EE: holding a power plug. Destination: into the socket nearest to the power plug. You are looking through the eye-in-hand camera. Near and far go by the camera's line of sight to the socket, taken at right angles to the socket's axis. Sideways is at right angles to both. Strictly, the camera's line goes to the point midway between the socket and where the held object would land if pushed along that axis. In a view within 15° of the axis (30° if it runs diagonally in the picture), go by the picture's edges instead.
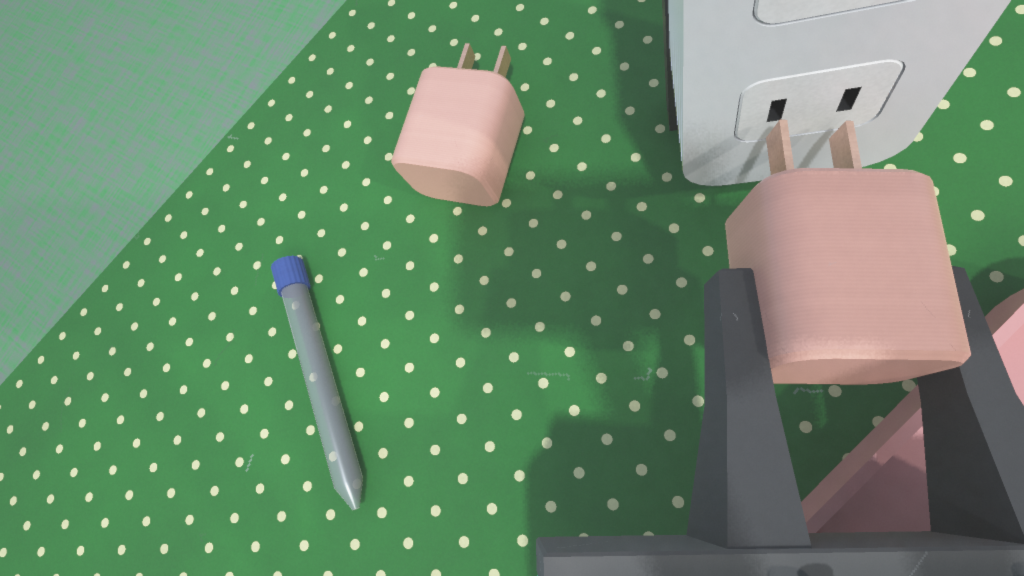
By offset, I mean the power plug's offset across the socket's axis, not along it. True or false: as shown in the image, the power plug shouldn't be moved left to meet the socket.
True

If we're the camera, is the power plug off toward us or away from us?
away from us

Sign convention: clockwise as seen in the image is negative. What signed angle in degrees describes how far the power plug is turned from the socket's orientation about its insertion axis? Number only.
-16

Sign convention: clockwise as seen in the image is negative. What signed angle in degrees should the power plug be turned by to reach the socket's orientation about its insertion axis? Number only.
16

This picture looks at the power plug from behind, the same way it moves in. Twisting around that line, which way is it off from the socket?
Clockwise.
